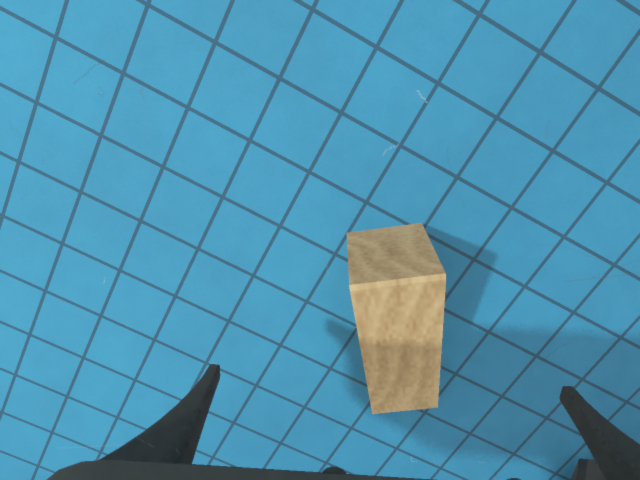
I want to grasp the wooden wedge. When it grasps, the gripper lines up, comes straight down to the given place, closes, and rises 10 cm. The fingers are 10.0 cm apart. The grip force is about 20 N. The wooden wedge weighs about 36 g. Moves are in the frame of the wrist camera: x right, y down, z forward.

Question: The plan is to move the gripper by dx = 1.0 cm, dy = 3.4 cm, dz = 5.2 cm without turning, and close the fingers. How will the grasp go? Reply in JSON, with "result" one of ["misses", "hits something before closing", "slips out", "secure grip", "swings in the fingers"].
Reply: {"result": "misses"}

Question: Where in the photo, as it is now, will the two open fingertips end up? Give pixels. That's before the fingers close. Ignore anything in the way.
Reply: (271, 420) and (520, 436)

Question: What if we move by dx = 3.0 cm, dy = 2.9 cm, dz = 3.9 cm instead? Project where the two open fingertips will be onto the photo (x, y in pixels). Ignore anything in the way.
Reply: (320, 420) and (588, 436)

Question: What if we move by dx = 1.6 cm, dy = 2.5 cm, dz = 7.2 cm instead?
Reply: (289, 383) and (516, 397)
